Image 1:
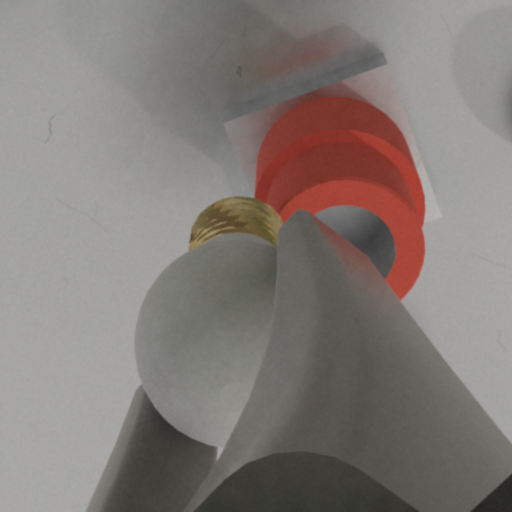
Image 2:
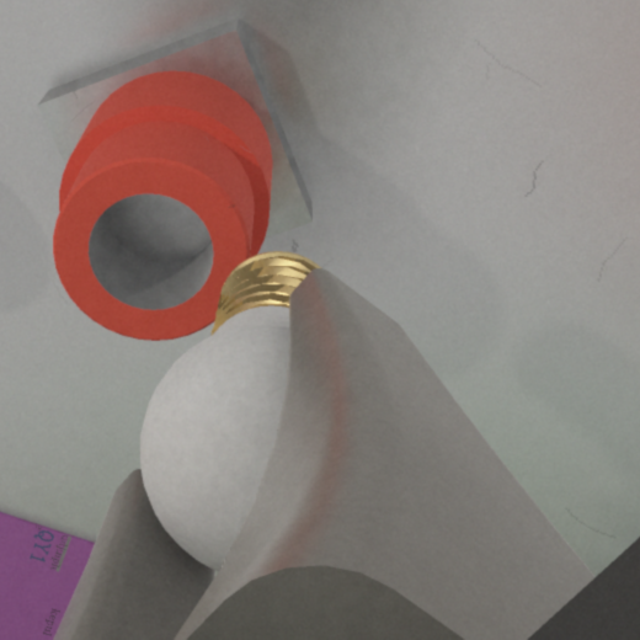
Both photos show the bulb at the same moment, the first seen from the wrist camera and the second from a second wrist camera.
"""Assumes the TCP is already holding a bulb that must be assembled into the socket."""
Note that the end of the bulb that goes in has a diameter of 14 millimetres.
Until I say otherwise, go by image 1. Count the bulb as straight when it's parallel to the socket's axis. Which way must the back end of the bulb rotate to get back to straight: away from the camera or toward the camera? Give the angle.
Away from the camera, 2°

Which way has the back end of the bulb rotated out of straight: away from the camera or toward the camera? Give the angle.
Toward the camera, 2°

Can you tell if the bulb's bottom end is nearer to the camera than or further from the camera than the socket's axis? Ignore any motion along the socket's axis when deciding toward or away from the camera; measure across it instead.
nearer

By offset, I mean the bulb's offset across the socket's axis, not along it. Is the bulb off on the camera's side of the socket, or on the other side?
the camera's side

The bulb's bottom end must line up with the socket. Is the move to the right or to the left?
right

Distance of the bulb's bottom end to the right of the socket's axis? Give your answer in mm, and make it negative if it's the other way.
-15

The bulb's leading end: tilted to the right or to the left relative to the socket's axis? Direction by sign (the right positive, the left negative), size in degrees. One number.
-2

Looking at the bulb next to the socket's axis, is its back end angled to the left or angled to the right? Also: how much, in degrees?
2° right

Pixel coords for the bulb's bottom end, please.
[238, 240]

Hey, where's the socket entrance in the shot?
[344, 252]

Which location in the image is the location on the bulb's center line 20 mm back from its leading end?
[237, 305]

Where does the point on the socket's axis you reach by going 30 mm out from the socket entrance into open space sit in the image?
[359, 366]

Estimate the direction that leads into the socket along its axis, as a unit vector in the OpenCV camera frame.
[0.06, -0.32, 0.94]

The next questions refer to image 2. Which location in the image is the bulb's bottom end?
[279, 303]

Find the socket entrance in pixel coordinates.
[150, 252]

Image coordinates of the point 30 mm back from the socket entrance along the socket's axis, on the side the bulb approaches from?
[114, 377]

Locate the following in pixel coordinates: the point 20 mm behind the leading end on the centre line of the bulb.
[270, 398]

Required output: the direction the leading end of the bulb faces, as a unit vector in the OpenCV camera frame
[0.09, -0.36, 0.93]

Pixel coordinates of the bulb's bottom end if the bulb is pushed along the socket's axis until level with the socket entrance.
[280, 285]

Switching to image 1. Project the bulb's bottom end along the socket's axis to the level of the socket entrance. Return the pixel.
[240, 225]

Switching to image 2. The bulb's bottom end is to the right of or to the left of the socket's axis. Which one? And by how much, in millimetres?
16 mm right
